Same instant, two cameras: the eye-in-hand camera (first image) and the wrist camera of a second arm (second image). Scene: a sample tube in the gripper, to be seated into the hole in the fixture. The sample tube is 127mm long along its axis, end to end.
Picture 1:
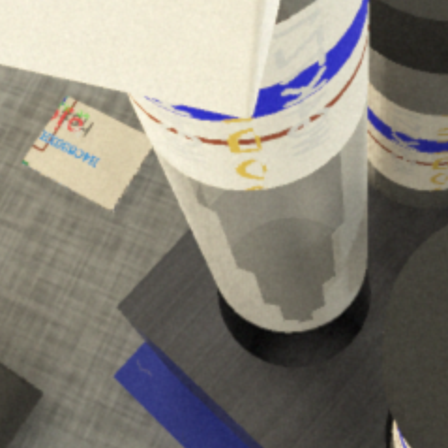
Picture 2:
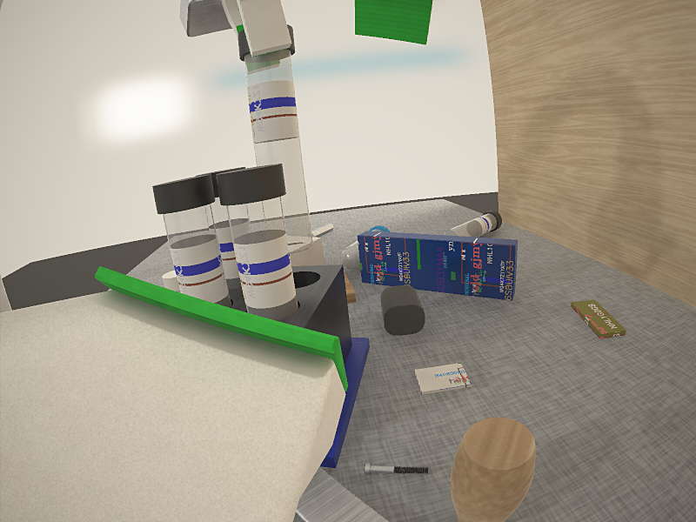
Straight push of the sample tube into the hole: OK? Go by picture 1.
Yes. It's lined up and straight, so push it straight in.

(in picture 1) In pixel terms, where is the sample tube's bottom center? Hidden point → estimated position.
(288, 256)

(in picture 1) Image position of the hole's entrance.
(293, 289)

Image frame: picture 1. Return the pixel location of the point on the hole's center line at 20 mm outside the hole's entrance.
(285, 256)

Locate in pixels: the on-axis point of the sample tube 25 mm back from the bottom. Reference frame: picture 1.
(277, 203)

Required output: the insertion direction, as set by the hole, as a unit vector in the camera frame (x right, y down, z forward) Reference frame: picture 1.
[0.17, 0.45, 0.87]

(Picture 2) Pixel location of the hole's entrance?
(297, 279)

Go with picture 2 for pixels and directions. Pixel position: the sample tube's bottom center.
(291, 248)

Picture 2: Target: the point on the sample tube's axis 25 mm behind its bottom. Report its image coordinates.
(285, 206)

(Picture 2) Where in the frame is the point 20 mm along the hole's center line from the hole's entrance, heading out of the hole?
(292, 247)

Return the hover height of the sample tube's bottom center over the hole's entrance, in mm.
20.1

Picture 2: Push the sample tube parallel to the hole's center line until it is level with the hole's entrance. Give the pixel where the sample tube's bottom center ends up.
(296, 279)

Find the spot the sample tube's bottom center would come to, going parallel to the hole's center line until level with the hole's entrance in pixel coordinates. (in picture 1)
(296, 289)
